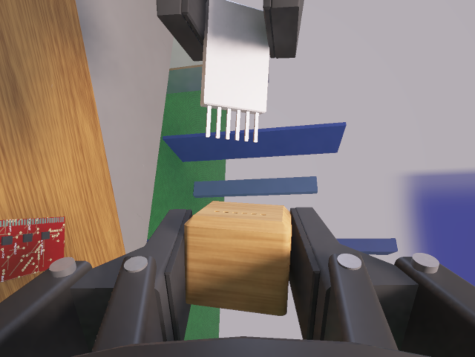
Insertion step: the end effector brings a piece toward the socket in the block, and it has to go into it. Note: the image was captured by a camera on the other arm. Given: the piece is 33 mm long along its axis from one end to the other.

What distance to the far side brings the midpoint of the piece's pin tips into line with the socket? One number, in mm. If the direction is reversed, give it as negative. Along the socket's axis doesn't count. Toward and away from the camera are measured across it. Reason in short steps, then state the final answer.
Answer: Tip at x=232, y=139, socket at x=239, y=212
Gap along the axis ≈ 19.4 mm
Pushed straight in, it lands at x=230, y=215
Its miss has a component of 2.8 px to the near side
Scale that way ≈ 0.92 px/mm
Offset = 2.8 / 0.92 = 3.0 mm
Answer: 3.0
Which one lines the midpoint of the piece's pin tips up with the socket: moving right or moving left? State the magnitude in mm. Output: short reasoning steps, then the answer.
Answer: Tip at x=232, y=139, socket at x=239, y=212
Gap along the axis ≈ 19.4 mm
Pushed straight in, it lands at x=230, y=215
Its miss has a component of 9.6 px left
Scale that way ≈ 3.78 px/mm
Offset = 9.6 / 3.78 = 2.5 mm
Answer: right, 2.5 mm
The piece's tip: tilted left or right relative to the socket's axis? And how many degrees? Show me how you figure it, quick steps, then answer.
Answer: Tip at x=232, y=139
30 mm back along its center line: x=238, y=19
If it were straight, that would be at x=235, y=11
The difference has a component of 3.6 px right
At about 4.11 px/mm, that's 3.6 / 4.11 = 0.9 mm
Its back end leans asin(0.9 / 30) = 2° that way, so its tip points left
Answer: left, 2 deg
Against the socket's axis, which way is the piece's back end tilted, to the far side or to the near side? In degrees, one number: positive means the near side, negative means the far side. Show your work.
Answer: If it were straight, the piece would be seen about 91° from end-on
It's seen about 98° from end-on
Its back end leans 98 - 91 = 7° to the far side, so its tip points to the near side
Answer: -7
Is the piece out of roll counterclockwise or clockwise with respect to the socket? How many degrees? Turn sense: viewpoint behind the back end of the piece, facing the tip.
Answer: counterclockwise, 31 deg
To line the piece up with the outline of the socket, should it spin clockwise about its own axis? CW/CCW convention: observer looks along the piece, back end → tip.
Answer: yes
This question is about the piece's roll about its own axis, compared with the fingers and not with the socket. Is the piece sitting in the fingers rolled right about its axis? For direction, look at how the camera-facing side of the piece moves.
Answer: yes
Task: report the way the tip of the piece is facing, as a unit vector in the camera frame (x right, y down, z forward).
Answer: [-0.06, 1.00, 0.01]
